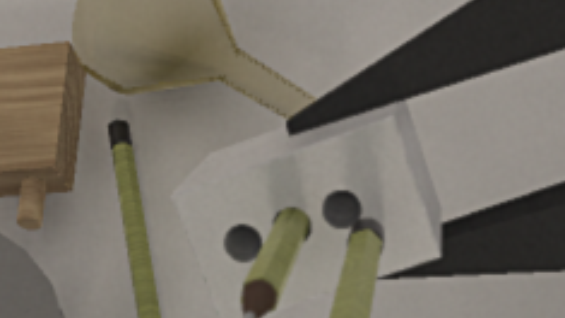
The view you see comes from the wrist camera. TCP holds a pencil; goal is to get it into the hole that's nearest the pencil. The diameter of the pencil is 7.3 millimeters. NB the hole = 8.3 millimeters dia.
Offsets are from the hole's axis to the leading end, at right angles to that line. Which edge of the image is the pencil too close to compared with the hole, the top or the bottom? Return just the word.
bottom
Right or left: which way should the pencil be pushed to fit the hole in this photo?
It should be pushed to the left.
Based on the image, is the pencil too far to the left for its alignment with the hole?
No
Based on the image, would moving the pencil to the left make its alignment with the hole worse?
No
